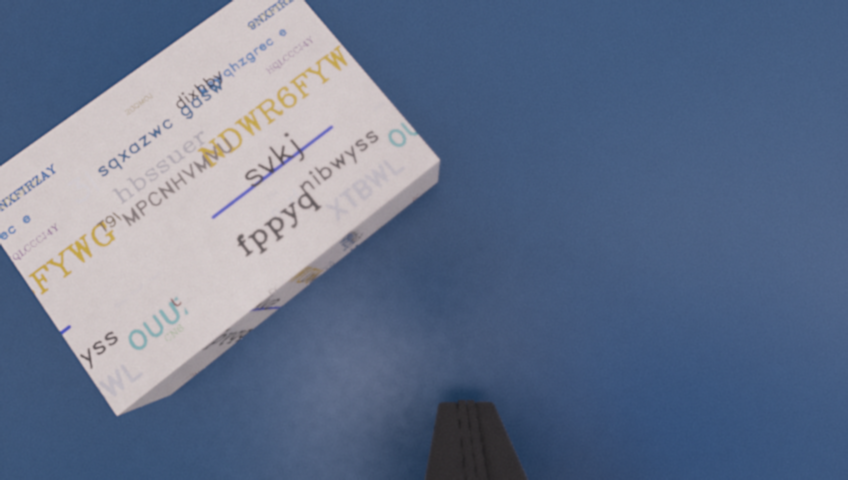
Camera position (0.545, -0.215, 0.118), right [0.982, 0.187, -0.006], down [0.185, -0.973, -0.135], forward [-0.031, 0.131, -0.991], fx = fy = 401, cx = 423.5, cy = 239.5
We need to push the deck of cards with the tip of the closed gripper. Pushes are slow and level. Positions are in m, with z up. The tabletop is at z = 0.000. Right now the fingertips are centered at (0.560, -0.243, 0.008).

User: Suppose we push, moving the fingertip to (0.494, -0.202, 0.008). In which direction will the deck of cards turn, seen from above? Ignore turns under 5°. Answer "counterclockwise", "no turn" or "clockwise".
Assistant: no turn

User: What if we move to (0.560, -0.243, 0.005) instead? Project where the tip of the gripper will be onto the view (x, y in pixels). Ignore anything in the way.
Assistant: (464, 410)

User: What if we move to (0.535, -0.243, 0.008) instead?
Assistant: (371, 394)
